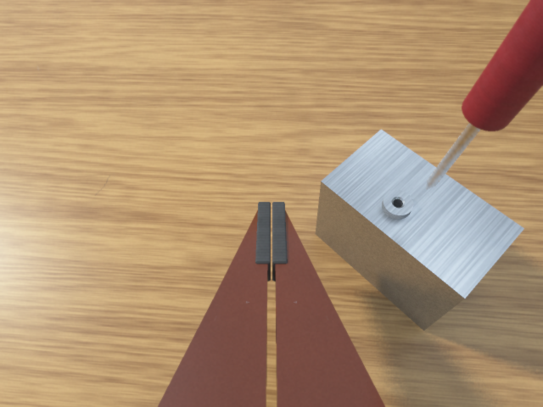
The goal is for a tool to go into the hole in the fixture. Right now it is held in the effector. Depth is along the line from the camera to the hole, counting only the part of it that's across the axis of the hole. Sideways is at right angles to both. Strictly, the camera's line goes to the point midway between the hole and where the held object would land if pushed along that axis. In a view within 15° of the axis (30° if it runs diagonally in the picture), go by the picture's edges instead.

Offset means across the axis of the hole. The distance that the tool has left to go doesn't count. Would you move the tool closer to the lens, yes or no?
No

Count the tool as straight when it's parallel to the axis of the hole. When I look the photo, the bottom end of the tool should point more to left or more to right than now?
right

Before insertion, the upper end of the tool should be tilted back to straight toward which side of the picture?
Left

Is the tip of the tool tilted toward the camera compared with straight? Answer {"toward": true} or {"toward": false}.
{"toward": false}

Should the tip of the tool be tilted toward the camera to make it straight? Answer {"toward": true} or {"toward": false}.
{"toward": true}

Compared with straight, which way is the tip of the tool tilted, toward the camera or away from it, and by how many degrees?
Away from the camera, 2°

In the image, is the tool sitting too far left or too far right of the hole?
Right

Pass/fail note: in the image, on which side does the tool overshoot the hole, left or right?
Right
